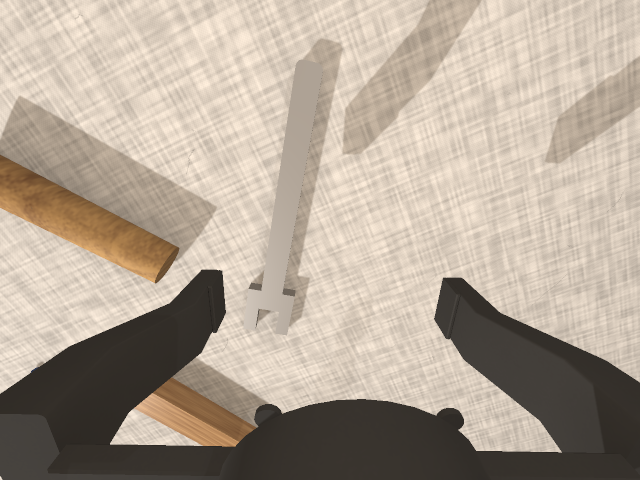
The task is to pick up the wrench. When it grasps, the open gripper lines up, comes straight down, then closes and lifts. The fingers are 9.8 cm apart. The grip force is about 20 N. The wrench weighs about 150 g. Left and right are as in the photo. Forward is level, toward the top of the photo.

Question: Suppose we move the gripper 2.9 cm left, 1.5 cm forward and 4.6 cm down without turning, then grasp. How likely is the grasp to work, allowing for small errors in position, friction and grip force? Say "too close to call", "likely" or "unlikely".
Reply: too close to call

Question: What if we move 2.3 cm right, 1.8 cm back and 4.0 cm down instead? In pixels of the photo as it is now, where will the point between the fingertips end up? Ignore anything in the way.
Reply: (366, 286)

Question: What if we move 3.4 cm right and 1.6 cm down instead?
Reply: (397, 277)

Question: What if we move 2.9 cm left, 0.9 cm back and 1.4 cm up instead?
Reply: (265, 331)

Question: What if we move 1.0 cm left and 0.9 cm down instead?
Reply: (309, 285)

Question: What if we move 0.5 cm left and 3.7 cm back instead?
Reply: (321, 359)

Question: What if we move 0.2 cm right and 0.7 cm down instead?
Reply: (335, 288)
